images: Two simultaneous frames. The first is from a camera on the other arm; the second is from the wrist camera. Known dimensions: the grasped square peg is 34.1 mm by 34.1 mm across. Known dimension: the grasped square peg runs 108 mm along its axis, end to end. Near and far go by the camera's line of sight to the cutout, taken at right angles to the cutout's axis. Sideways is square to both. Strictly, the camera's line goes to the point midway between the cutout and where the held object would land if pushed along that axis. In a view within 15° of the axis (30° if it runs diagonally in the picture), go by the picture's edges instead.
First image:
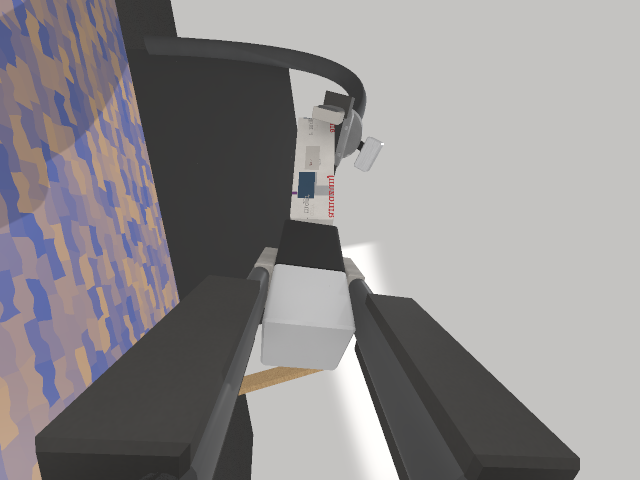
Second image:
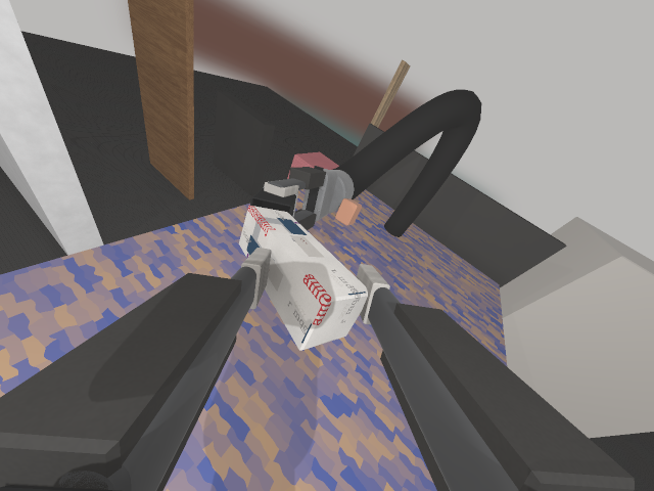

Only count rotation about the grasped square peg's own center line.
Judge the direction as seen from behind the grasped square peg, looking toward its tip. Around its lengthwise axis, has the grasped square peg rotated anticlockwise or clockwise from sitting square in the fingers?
Clockwise
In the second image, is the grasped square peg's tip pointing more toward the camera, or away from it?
Away
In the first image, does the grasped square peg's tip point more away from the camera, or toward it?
Toward
